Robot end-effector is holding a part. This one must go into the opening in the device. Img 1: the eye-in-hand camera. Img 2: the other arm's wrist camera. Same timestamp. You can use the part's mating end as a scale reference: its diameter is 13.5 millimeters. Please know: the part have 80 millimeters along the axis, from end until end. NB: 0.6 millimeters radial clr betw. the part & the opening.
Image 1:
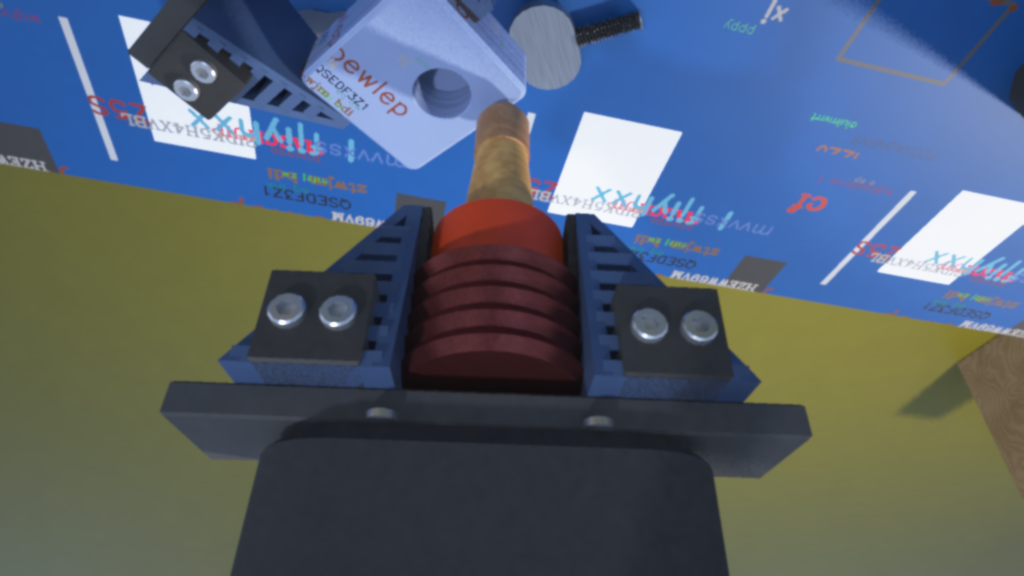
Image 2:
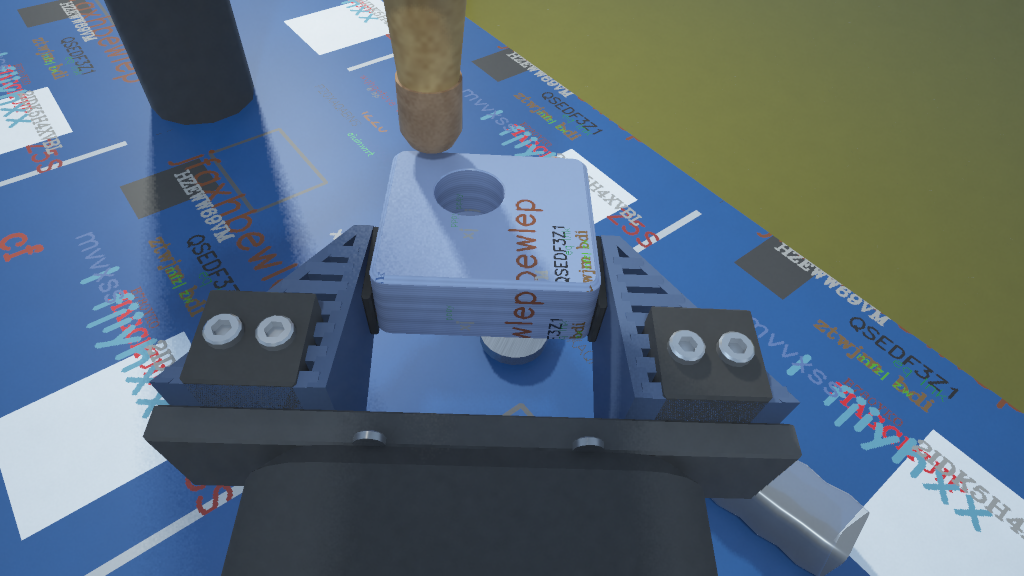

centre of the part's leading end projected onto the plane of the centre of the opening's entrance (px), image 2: (432, 150)
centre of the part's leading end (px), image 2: (431, 139)
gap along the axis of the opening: 2.8 mm
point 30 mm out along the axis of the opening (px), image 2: (470, 56)
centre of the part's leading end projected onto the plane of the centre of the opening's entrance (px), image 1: (503, 111)
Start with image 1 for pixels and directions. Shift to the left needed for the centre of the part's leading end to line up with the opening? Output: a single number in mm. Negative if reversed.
16.0
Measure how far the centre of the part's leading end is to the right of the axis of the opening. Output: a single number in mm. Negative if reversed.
16.0
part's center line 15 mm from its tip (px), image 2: (428, 76)
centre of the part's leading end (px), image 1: (503, 118)
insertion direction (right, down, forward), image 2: [-0.06, 0.66, 0.75]
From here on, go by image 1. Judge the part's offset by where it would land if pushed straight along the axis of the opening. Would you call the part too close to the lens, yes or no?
No
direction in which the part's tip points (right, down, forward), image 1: [0.02, -0.79, 0.61]
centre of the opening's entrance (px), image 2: (469, 191)
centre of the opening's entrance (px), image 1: (442, 94)
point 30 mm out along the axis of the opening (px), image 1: (430, 175)
